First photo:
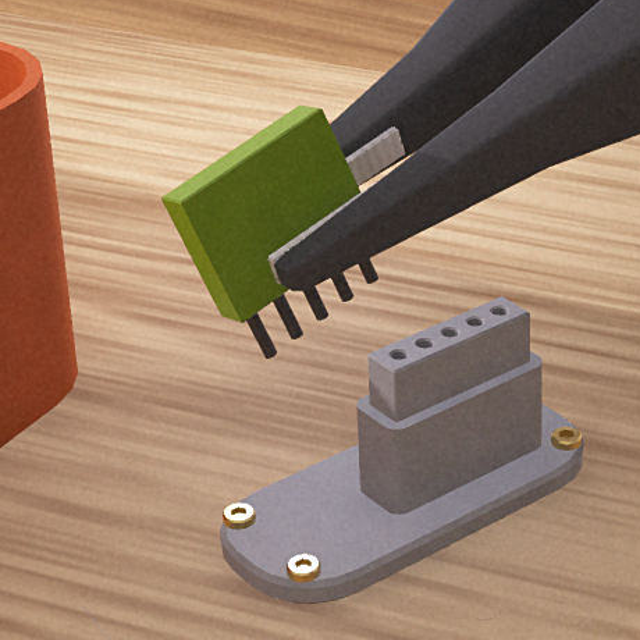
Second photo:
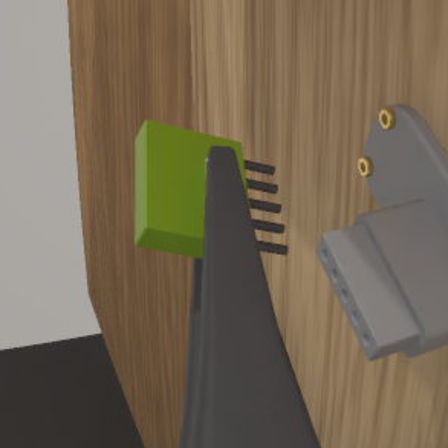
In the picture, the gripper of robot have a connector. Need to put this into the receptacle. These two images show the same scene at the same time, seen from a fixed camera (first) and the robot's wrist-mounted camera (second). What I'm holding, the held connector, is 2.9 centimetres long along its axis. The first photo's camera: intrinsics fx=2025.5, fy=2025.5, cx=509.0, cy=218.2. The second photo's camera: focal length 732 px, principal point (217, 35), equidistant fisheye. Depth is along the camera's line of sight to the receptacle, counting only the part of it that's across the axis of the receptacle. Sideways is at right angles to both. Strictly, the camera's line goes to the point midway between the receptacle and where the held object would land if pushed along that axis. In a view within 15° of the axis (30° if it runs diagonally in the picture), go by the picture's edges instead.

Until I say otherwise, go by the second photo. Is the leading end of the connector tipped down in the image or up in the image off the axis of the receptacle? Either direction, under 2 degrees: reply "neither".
Down
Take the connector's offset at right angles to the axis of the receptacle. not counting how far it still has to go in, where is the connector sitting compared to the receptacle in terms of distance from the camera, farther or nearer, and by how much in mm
farther, 3.9 mm
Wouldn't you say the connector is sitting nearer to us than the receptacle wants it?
No
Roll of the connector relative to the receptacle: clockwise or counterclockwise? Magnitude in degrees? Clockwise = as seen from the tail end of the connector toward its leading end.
0.1 degrees clockwise
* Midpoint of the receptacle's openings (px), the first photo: (450, 331)
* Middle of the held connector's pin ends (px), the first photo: (322, 316)
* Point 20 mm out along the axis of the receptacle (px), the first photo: (448, 219)
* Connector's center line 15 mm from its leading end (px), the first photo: (282, 234)
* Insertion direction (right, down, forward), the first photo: [0.00, 0.88, 0.47]
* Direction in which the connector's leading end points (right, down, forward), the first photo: [0.36, 0.84, 0.41]
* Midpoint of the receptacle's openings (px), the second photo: (344, 296)
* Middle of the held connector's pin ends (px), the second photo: (279, 208)
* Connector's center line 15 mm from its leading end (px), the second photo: (210, 194)
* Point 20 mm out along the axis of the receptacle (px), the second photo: (251, 321)
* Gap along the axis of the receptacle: 7.7 mm
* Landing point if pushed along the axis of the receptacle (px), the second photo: (313, 201)
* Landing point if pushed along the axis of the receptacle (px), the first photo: (324, 360)
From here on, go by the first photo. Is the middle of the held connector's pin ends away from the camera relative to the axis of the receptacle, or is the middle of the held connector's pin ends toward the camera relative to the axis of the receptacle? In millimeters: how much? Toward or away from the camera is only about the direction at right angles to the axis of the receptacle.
7.1 mm toward
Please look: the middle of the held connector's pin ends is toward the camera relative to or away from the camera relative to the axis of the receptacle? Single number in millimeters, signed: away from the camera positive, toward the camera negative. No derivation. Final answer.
-7.1
